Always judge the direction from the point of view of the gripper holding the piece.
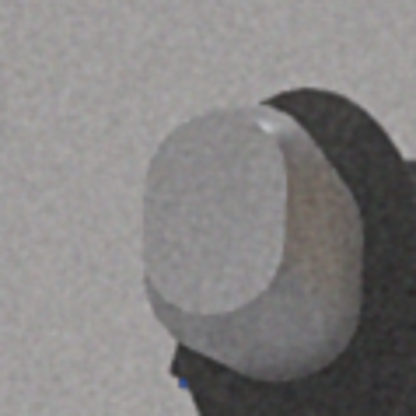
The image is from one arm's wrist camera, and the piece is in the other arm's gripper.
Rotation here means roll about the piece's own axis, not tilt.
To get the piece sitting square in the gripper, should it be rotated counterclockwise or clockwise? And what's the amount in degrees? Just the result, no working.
Counterclockwise, 11.3 degrees
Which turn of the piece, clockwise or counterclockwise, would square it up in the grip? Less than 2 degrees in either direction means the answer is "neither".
Counterclockwise
